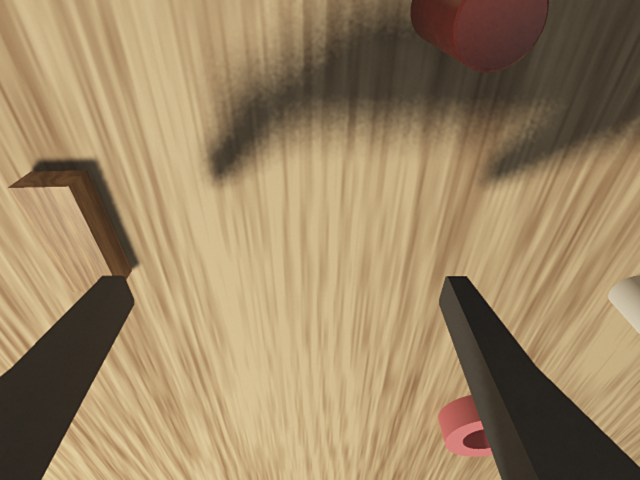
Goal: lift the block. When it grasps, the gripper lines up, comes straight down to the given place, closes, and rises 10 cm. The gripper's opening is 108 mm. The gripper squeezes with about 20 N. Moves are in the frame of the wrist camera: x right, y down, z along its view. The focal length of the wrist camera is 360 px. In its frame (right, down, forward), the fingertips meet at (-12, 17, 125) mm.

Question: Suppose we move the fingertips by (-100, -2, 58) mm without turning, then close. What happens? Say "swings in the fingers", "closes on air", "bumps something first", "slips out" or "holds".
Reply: holds

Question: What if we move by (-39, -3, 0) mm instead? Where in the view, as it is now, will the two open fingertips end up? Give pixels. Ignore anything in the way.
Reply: (15, 280) and (328, 281)

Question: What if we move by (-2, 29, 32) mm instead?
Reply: (164, 345) and (412, 344)

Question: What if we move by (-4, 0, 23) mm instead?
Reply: (150, 280) and (413, 280)

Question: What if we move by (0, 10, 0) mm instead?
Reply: (129, 318) and (442, 318)

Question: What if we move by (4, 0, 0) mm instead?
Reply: (142, 288) and (454, 288)

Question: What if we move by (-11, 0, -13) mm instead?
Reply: (72, 294) and (422, 294)

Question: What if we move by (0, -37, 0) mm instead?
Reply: (129, 181) and (442, 182)
